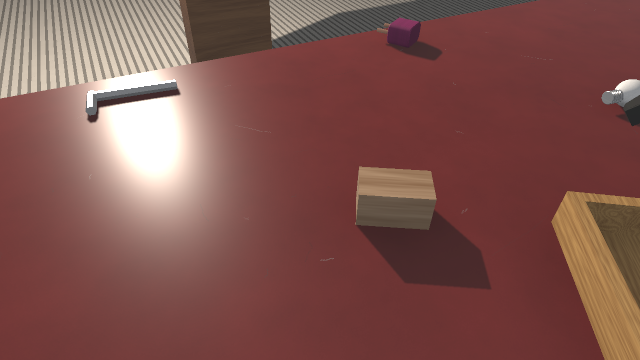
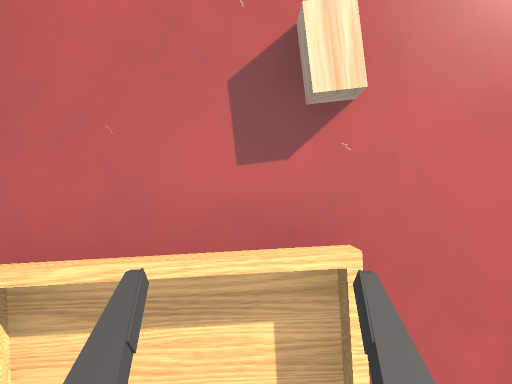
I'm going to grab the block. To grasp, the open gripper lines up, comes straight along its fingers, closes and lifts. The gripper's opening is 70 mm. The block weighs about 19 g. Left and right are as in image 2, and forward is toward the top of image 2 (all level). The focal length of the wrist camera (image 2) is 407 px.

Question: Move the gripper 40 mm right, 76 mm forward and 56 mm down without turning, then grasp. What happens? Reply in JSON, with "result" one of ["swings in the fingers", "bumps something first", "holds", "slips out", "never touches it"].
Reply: {"result": "never touches it"}
